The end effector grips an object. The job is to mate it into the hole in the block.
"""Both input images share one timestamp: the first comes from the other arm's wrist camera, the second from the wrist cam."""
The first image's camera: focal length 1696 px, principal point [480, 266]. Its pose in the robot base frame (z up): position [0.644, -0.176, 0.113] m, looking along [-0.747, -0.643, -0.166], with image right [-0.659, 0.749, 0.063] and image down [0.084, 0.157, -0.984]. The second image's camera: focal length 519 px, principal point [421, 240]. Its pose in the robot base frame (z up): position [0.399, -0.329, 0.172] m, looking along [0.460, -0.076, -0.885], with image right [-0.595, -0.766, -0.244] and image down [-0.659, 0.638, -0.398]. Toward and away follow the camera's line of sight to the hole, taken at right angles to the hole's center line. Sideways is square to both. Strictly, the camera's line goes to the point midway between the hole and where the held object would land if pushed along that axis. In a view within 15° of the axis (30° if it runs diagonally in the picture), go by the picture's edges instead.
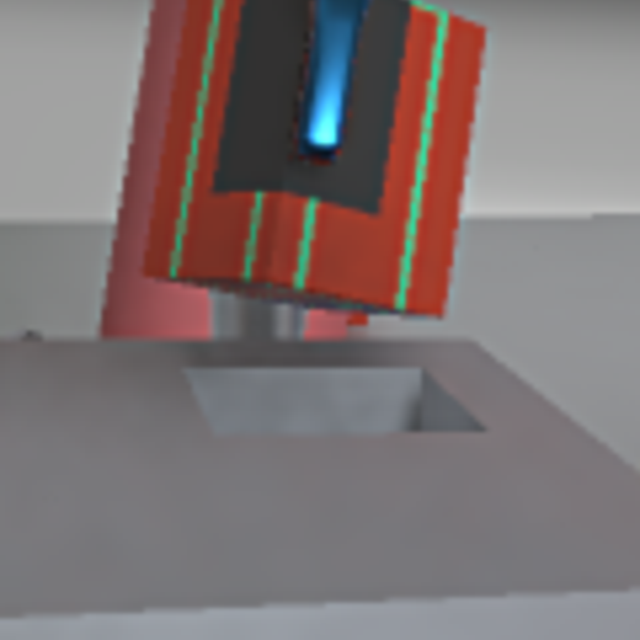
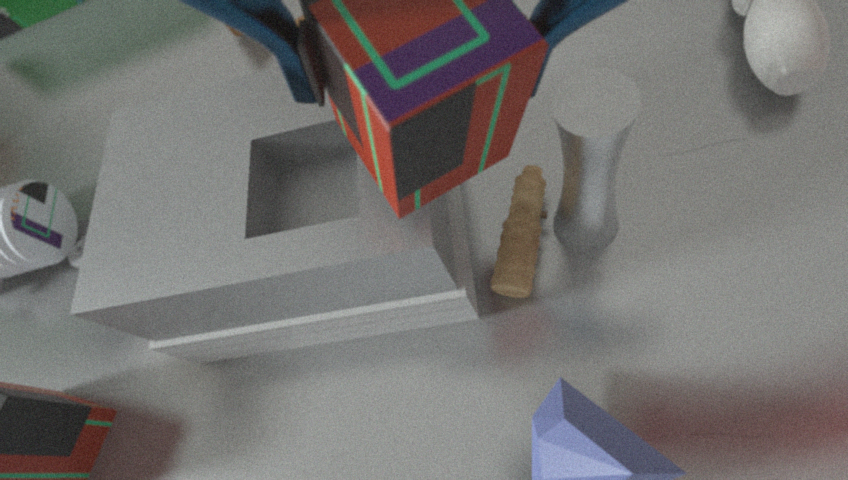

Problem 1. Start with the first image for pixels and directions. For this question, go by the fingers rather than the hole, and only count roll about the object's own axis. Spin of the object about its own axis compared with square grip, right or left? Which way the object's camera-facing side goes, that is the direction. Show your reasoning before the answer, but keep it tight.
Across its leading end, its midline runs from [204, 279] to [372, 314]
Square in the fingers, that would run from [186, 280] to [395, 314]
So it's rolled about 30° right
Answer: right

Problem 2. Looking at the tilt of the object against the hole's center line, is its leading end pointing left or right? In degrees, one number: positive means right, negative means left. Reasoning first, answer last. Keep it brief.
Leading end at [292, 297]
10 mm back along its center line: [302, 230]
If it were straight, that would be at [295, 230]
The difference has a component of 7.3 px right
At about 6.88 px/mm, that's 7.3 / 6.88 = 1.1 mm
Its rear end leans asin(1.1 / 10) = 6° that way, so its leading end points left
Answer: -6

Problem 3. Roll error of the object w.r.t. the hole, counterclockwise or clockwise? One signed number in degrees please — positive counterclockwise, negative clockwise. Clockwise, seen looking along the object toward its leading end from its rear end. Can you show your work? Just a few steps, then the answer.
Across its leading end, its midline runs from [204, 279] to [372, 314]
Matched to the hole, that would run from [187, 280] to [393, 314]
So it's rolled about 25° counterclockwise
Answer: 25

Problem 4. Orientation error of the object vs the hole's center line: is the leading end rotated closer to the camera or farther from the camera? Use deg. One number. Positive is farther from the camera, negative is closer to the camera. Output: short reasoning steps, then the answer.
If it were straight, the object would be seen about 79° from end-on
It's seen about 94° from end-on
Its rear end leans 94 - 79 = 15° farther from the camera, so its leading end points closer to the camera
Answer: -15

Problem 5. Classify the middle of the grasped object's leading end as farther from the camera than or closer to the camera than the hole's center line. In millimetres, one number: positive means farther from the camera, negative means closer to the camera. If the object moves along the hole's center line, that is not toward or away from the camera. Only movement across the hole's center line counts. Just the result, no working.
35.5

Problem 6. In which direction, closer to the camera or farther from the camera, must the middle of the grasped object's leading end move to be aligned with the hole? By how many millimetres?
closer, 35.5 mm
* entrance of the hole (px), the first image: [328, 398]
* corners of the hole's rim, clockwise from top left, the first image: [182, 368], [422, 367], [489, 431], [215, 435]
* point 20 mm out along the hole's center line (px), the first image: [336, 242]
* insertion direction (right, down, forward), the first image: [-0.06, 0.98, 0.17]
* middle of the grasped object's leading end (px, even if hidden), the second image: [421, 138]
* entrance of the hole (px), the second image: [301, 175]
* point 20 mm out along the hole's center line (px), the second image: [264, 133]
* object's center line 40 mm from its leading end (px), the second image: [420, 33]
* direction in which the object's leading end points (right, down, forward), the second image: [0.00, 0.29, 0.96]
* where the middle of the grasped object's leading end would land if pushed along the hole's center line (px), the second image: [426, 151]
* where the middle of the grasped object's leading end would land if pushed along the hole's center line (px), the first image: [290, 337]
